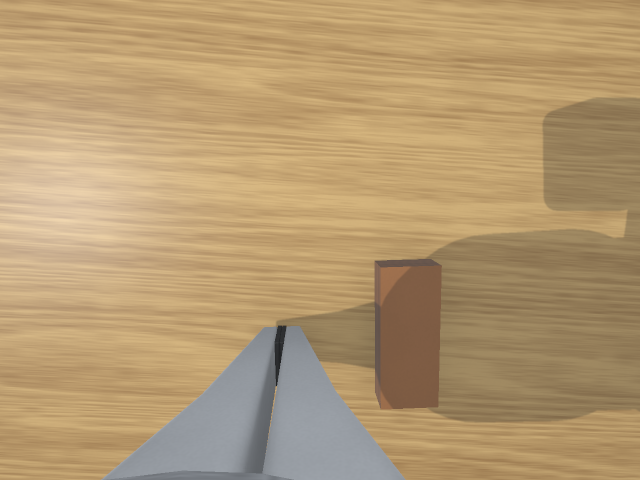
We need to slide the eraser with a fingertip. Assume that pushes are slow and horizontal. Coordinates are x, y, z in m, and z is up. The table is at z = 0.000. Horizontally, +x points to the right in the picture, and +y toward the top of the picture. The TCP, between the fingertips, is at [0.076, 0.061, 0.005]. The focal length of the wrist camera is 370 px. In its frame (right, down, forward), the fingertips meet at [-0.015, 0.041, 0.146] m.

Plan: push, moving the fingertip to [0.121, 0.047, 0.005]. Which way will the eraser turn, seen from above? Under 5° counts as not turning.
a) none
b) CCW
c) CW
b

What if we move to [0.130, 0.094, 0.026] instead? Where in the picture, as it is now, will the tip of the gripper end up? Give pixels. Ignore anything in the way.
[442, 277]

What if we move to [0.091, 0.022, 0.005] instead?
[322, 434]
